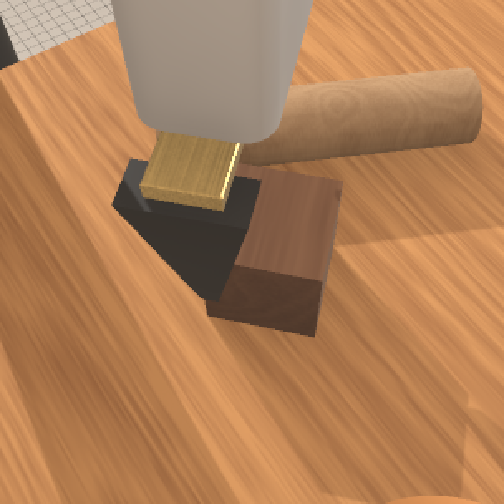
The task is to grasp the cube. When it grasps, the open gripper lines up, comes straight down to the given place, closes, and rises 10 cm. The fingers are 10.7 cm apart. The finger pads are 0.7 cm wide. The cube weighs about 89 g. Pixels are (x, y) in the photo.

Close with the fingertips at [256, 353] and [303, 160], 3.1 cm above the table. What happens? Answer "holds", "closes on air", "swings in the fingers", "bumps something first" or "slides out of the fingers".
holds
